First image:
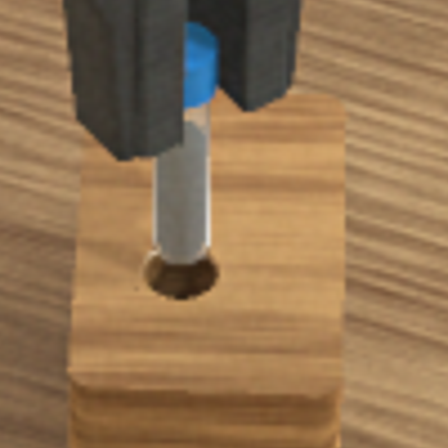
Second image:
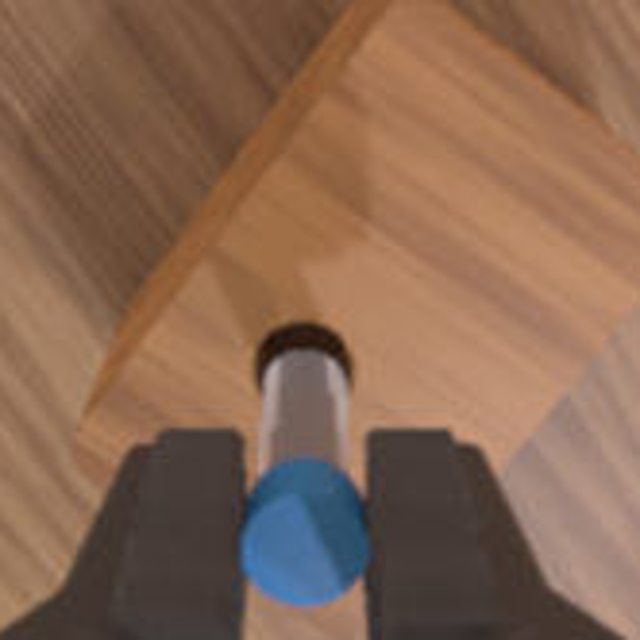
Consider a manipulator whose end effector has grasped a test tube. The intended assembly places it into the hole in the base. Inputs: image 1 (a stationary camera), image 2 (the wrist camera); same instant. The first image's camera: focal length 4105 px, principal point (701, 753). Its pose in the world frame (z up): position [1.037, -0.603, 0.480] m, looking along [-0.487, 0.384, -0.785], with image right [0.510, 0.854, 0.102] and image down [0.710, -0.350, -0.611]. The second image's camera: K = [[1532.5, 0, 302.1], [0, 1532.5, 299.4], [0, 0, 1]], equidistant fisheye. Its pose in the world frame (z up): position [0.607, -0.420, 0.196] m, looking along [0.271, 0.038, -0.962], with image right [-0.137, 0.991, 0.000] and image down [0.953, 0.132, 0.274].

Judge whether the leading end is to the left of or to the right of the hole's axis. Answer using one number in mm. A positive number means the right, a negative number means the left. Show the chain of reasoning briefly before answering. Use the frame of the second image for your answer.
Leading end at (304, 385), hole at (302, 370)
Gap along the axis ≈ 4.8 mm
Pushed straight in, it lands at (304, 370)
Its miss has a component of 2.1 px to the right
Scale that way ≈ 9.62 px/mm
Offset = 2.1 / 9.62 = 0.2 mm
Final answer: 0.2
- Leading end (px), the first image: (181, 246)
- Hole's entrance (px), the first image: (180, 271)
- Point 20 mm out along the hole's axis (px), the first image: (180, 172)
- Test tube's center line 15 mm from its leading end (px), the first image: (181, 172)
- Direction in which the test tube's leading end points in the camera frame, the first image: [-0.10, 0.61, 0.78]
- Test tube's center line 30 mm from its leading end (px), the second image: (304, 503)
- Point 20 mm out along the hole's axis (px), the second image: (302, 440)
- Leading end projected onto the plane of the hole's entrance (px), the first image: (181, 270)
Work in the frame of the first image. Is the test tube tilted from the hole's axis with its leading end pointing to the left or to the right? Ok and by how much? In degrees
0°
